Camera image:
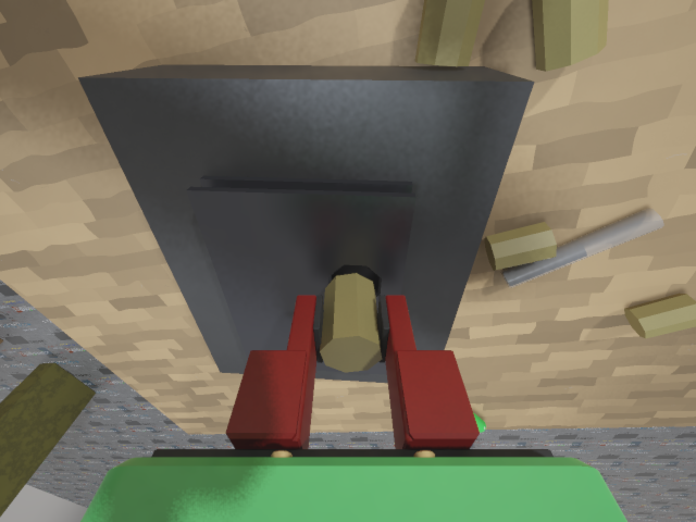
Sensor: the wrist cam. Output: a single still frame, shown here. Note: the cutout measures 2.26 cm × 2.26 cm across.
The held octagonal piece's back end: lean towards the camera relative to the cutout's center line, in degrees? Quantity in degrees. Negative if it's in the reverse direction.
0

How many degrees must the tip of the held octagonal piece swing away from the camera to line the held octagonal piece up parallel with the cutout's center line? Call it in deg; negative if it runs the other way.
0

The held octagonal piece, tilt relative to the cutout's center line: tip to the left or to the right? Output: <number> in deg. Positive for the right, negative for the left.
-4

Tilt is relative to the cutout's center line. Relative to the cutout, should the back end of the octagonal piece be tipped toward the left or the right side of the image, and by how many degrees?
Toward the left side, 4 degrees
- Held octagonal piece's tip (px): (350, 292)
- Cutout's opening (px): (354, 285)
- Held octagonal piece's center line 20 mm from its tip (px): (351, 326)
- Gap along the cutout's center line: 0.0026 m
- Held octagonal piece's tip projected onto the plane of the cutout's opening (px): (351, 288)
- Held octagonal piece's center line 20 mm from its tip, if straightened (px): (347, 325)
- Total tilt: 4°
